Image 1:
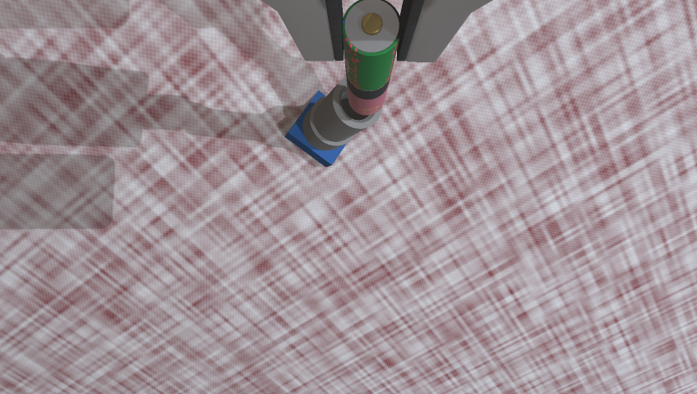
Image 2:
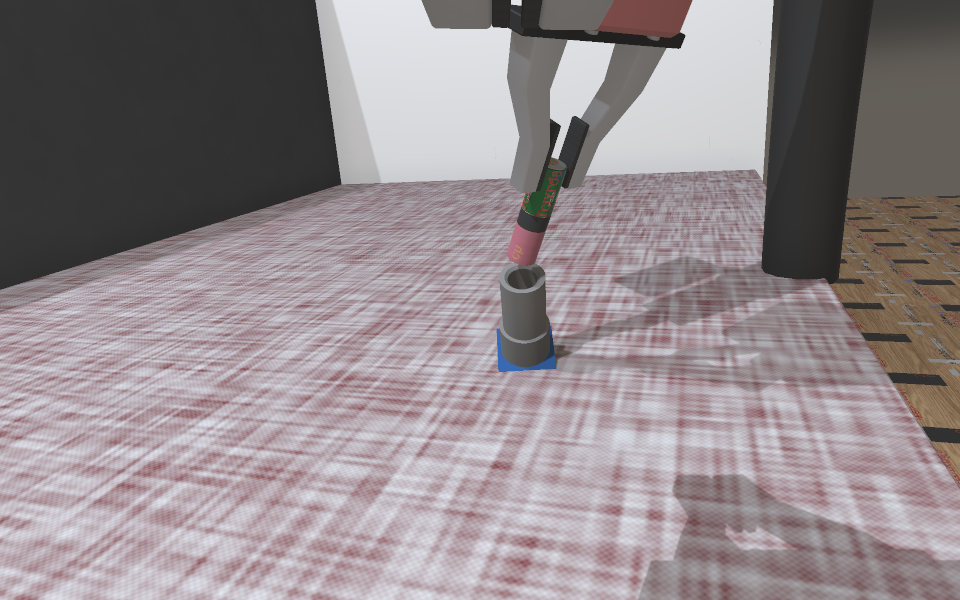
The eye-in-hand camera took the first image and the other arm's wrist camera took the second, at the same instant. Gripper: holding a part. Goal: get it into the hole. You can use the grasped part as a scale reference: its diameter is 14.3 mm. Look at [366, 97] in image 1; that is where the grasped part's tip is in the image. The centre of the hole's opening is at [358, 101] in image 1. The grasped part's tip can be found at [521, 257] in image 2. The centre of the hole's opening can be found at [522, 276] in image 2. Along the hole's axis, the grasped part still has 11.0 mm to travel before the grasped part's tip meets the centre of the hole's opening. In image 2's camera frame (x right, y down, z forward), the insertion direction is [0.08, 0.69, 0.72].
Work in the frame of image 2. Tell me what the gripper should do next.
Tilt the part's tail end 18 degrees left and 11 degrees towards the camera, pivoting on its leading end. Shift the part 1.6 mm towards the camera. Then guide it straight in.
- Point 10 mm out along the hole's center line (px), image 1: [367, 94]
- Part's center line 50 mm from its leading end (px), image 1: [371, 25]
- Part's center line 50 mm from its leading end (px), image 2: [551, 162]
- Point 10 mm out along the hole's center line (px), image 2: [521, 261]
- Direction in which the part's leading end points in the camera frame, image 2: [-0.23, 0.79, 0.57]
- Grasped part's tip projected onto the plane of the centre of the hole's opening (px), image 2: [521, 274]
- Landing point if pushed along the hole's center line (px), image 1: [356, 105]
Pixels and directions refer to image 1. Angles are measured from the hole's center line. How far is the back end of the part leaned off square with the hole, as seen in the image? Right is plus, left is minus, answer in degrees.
-21°
